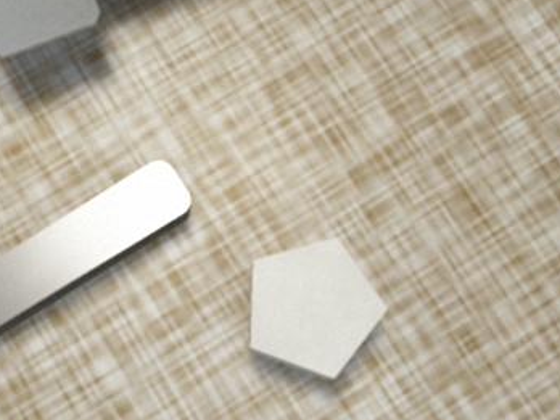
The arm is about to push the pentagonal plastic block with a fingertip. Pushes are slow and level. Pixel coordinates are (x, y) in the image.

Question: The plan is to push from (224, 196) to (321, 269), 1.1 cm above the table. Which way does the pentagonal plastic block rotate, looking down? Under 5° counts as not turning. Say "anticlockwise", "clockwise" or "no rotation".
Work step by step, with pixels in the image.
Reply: In the image, it goes mostly right.
The center of mass is at (309, 309).
The push's line passes above the center of mass.
Pushing right, above the center of mass, turns it clockwise.
Answer: clockwise
